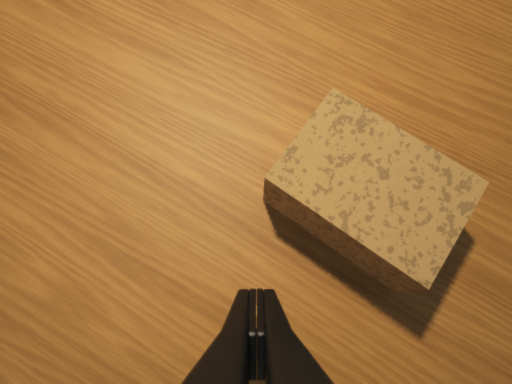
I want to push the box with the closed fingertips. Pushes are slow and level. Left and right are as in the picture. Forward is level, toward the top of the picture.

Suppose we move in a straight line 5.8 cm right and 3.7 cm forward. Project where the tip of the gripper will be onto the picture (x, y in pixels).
[413, 202]

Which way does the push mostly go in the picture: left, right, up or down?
right

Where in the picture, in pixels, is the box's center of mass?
[364, 192]

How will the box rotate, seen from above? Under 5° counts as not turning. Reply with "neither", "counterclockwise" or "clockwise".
counterclockwise

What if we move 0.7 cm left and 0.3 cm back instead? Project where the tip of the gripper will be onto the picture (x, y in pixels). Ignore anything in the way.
[234, 318]

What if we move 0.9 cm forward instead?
[256, 280]
